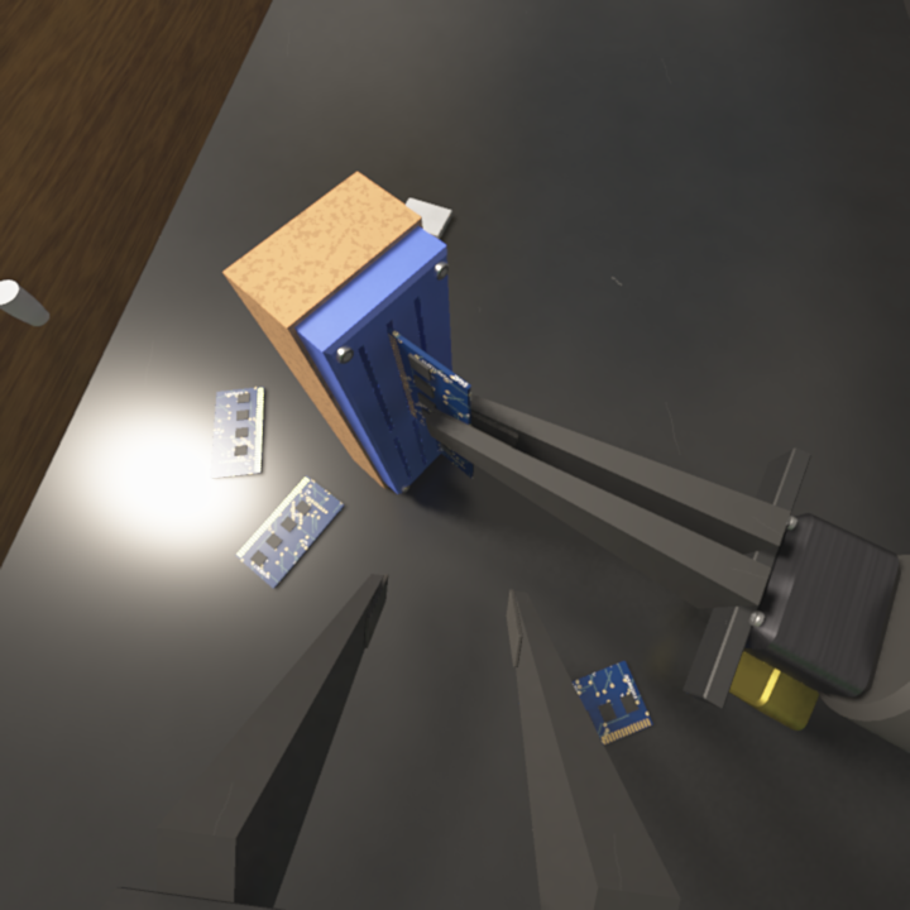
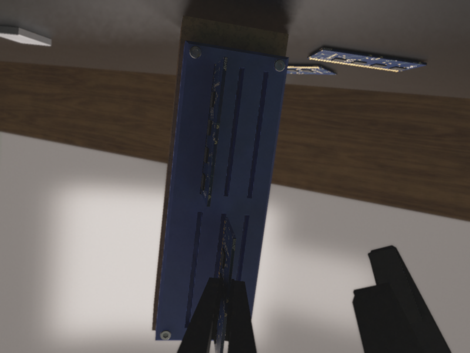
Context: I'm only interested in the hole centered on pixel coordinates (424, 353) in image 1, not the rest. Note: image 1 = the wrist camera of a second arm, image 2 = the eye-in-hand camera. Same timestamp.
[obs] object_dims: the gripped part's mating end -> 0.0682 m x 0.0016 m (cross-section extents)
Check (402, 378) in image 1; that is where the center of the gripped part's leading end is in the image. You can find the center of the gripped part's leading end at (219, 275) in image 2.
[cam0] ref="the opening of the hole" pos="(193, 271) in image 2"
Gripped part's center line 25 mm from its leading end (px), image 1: (449, 414)
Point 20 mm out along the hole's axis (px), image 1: (460, 382)
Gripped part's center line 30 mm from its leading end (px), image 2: (225, 301)
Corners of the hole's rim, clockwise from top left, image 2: (197, 212), (202, 212), (189, 327), (184, 326)
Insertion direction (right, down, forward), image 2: [-0.18, -0.17, 0.97]
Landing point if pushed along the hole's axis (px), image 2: (219, 273)
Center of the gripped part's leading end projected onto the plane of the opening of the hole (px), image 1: (399, 376)

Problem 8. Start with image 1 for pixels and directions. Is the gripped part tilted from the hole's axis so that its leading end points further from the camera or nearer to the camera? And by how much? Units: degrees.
Nearer, 1°

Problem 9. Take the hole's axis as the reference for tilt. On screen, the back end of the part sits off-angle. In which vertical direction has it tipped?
Up

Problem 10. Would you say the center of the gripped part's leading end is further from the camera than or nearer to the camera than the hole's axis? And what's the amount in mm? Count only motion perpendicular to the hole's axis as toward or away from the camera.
Nearer, 6 mm

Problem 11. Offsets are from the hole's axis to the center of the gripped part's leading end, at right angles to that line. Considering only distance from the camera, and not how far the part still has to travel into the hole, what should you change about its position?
Move it farther from the camera

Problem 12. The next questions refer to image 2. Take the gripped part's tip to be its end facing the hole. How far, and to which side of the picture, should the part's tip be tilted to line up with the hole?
3° to the left

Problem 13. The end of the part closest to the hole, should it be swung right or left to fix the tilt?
It should be swung left.
